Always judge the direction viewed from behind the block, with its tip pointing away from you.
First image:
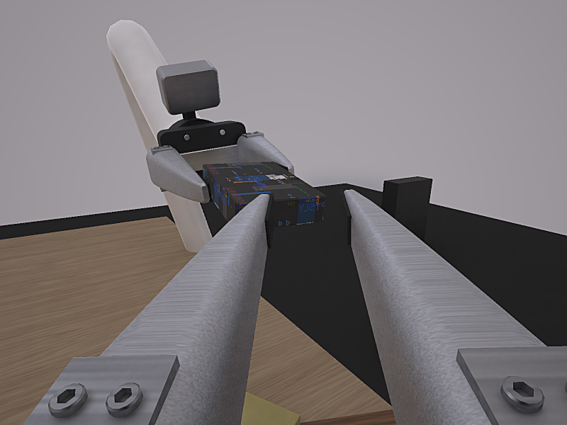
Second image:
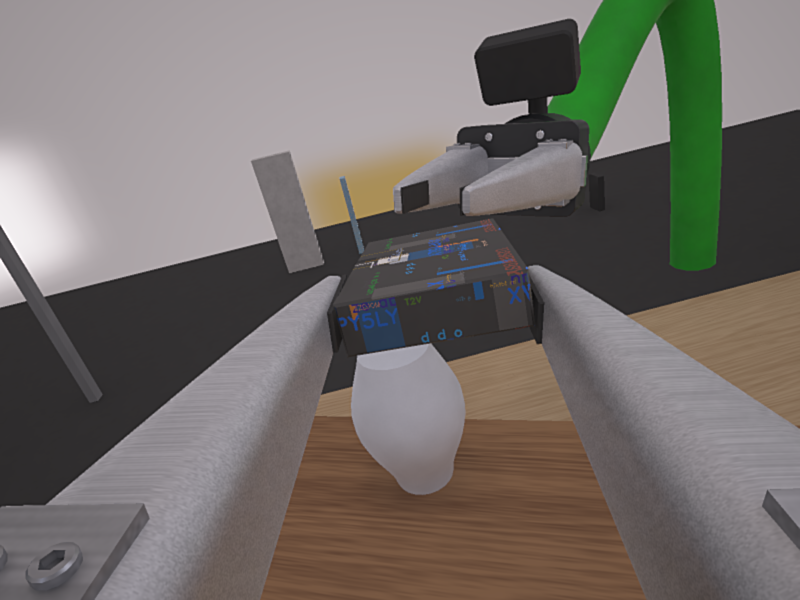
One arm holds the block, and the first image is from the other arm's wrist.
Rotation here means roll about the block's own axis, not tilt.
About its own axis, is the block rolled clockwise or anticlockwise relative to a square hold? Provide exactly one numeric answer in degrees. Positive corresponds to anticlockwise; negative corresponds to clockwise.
8

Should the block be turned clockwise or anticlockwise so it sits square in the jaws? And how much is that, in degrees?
Clockwise, 8°
